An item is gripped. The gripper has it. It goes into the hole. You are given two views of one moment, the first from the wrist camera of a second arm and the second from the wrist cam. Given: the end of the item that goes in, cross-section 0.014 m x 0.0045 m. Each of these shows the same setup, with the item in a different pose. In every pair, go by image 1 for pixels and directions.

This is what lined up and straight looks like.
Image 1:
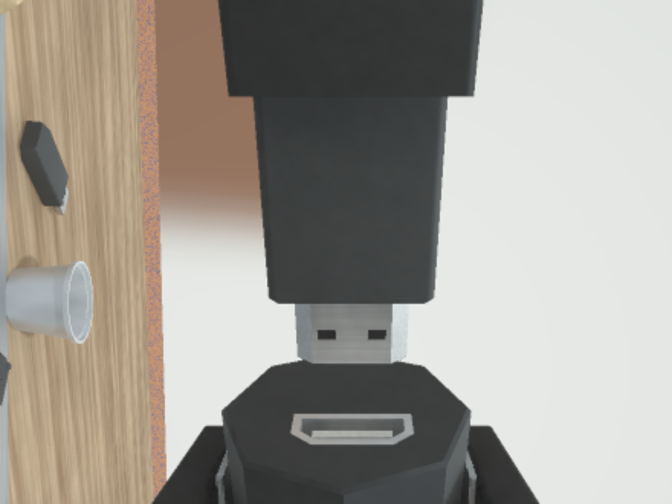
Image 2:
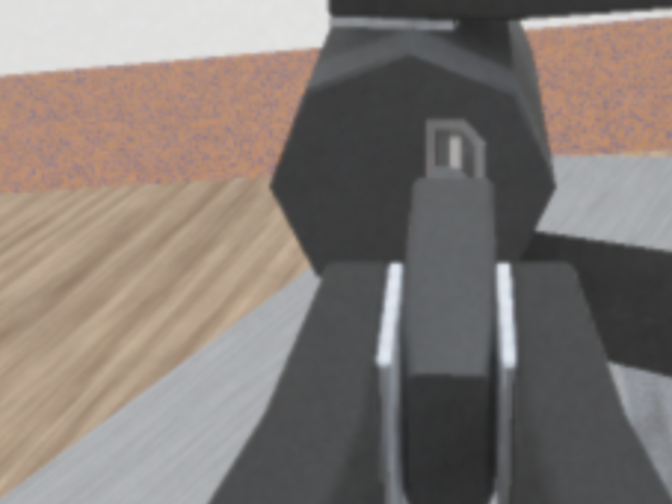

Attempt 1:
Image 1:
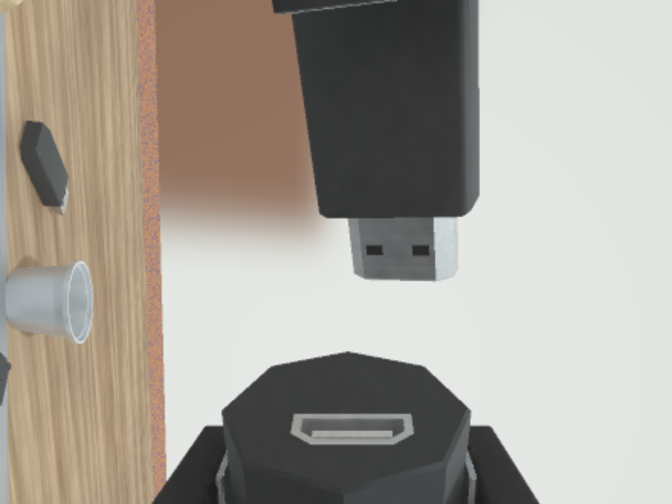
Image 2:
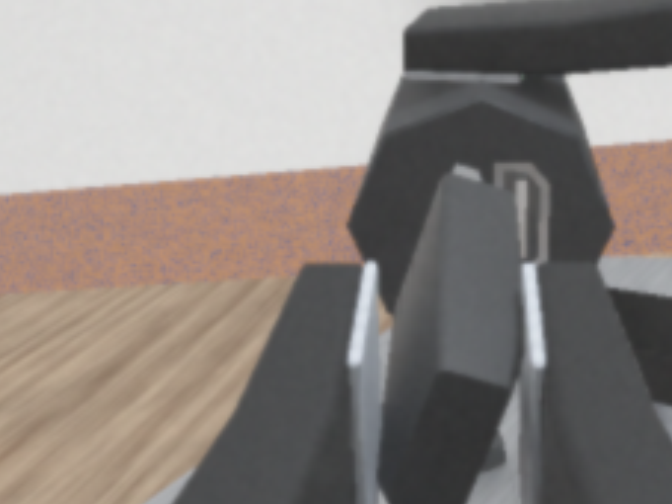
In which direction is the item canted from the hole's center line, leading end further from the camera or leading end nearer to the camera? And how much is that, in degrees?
Further, 1°

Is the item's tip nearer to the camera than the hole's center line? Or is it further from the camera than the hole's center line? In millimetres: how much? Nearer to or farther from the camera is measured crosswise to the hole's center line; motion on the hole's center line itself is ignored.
Further, 8.7 mm

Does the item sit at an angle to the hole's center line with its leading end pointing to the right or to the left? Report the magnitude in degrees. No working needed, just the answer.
Right, 6°
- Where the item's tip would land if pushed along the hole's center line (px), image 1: (399, 396)

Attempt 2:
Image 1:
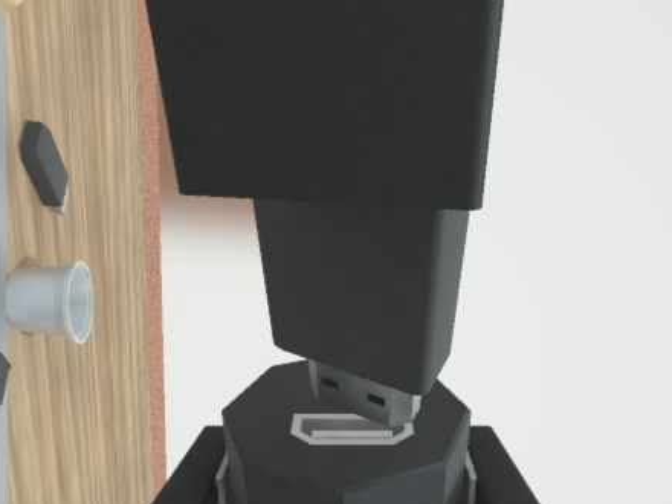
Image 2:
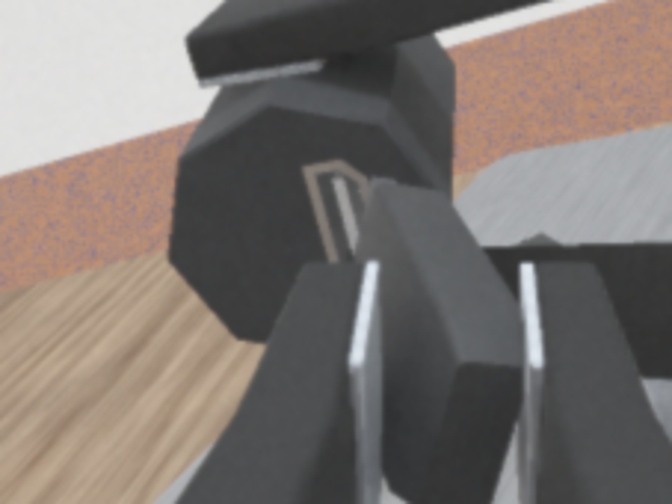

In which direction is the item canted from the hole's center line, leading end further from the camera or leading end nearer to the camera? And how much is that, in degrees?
Further, 15°

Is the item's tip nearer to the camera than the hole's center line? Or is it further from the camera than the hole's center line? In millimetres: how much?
Nearer, 4.4 mm

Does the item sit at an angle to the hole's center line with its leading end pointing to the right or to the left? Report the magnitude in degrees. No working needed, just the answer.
Right, 1°
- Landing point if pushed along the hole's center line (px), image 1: (361, 448)
